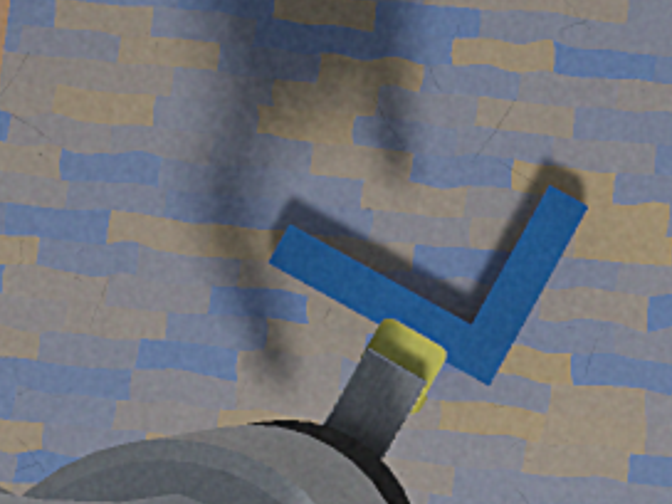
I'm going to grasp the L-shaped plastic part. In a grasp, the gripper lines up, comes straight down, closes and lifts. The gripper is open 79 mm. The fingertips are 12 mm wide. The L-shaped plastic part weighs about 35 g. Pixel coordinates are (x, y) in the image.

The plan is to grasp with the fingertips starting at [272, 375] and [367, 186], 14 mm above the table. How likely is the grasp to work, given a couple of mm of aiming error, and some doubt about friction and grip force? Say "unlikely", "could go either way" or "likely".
could go either way
